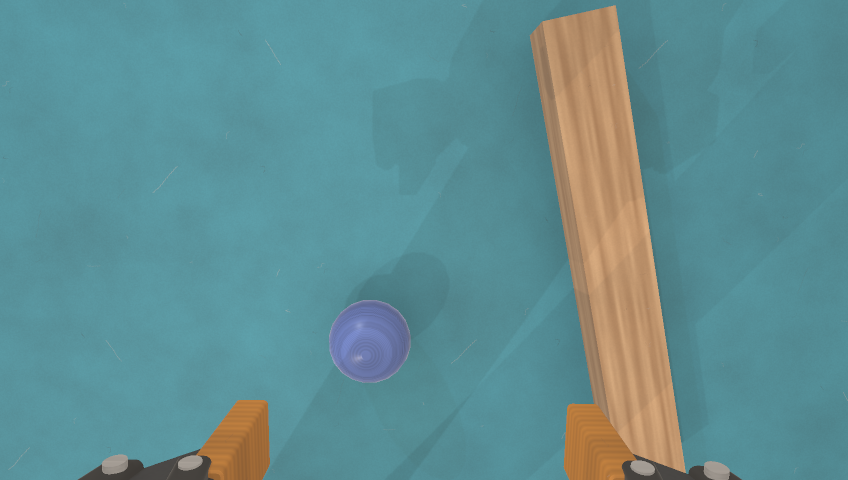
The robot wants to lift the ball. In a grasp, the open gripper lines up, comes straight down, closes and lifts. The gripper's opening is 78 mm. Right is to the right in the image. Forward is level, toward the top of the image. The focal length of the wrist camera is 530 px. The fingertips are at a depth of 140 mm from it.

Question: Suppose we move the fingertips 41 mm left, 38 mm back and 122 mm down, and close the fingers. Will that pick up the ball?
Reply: No

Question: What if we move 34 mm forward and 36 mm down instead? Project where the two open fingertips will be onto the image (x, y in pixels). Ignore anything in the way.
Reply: [296, 277] and [539, 281]

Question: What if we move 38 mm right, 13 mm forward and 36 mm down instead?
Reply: [414, 340] and [651, 343]

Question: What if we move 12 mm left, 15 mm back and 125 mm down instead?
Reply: [316, 332] and [472, 334]

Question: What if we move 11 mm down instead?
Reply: [280, 414] and [554, 417]

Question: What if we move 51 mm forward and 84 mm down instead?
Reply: [322, 209] and [514, 212]
